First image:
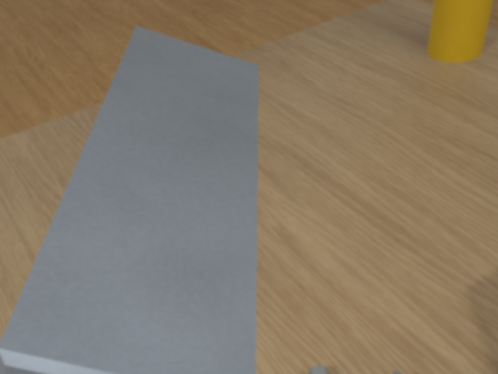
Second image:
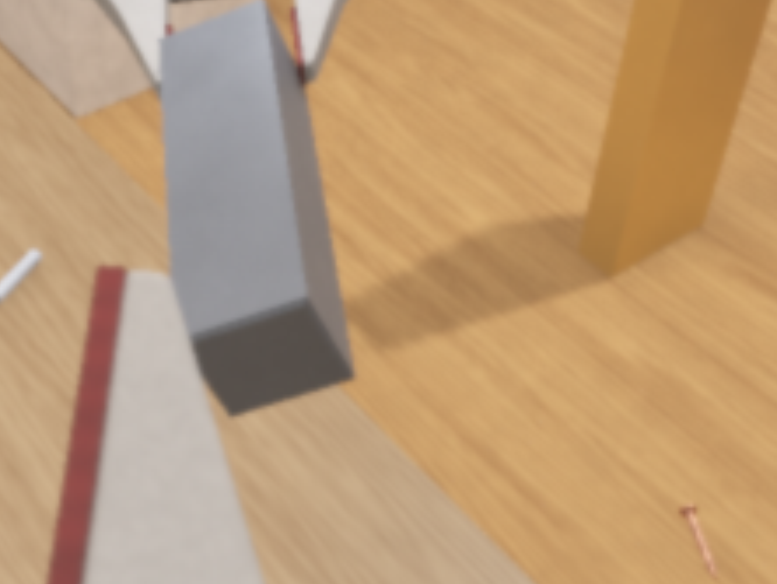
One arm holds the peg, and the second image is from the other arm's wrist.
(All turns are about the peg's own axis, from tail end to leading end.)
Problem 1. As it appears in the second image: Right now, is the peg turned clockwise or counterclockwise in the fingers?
Counterclockwise

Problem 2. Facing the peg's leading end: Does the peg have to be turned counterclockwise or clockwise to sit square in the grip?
Clockwise

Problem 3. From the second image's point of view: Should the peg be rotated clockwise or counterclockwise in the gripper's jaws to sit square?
Clockwise

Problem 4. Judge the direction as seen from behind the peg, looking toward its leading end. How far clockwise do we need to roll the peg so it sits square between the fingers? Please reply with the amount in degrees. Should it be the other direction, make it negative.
-15.3

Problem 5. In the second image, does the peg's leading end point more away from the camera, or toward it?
Toward
